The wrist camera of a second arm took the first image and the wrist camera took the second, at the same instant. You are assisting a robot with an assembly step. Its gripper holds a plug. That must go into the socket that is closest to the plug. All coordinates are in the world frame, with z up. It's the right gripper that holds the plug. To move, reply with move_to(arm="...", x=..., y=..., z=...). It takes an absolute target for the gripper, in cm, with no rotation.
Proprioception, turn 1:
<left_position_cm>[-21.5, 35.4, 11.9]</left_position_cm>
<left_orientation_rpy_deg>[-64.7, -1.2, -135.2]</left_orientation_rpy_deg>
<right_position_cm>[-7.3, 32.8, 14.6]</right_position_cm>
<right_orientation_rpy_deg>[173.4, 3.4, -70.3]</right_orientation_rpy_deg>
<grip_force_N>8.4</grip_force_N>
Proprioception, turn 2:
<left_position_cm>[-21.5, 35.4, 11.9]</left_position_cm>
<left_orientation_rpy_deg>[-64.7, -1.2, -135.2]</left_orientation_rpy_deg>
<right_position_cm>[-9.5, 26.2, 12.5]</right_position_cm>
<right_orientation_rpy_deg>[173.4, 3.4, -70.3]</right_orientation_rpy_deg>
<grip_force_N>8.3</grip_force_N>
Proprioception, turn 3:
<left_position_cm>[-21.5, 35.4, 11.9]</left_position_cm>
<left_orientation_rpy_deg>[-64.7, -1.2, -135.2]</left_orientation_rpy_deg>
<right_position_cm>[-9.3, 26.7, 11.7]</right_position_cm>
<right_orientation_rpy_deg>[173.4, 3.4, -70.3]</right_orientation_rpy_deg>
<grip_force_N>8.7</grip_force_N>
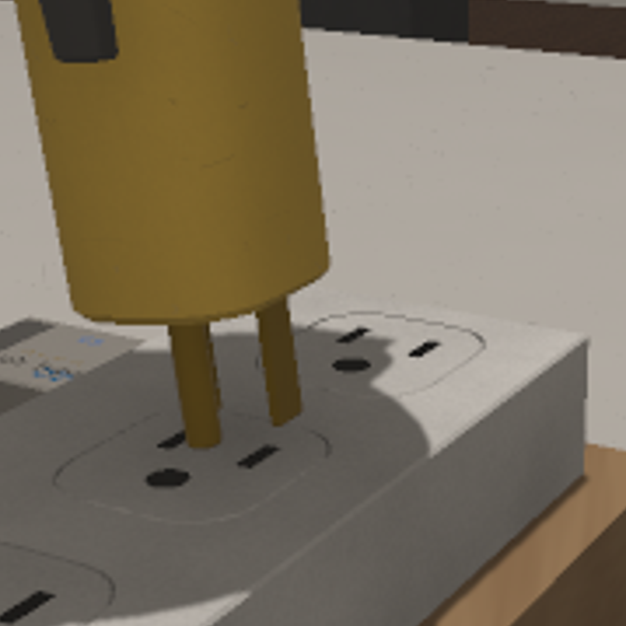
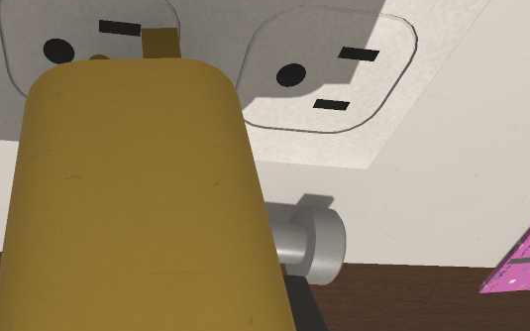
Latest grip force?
8.7 N

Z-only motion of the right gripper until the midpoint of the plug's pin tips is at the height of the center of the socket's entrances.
move_to(arm="right", x=-9.3, y=26.7, z=11.6)
